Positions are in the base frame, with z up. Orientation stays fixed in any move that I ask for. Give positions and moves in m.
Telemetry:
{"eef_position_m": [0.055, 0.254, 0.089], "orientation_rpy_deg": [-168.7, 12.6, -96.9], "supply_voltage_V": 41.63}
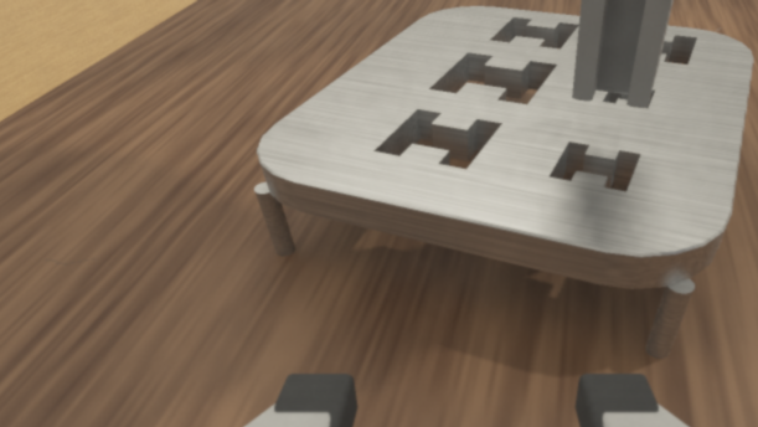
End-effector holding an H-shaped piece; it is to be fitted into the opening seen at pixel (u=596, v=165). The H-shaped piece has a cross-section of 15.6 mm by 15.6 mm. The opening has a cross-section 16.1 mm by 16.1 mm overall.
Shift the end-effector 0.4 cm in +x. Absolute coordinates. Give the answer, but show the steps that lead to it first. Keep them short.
Now at [0.055, 0.254, 0.089]
Move by [0.004, 0.000, 0.000]
x: 0.055 + 0.004 = 0.059
y: 0.254 + 0.000 = 0.254
z: 0.089 + 0.000 = 0.089
Answer: [0.059, 0.254, 0.089]
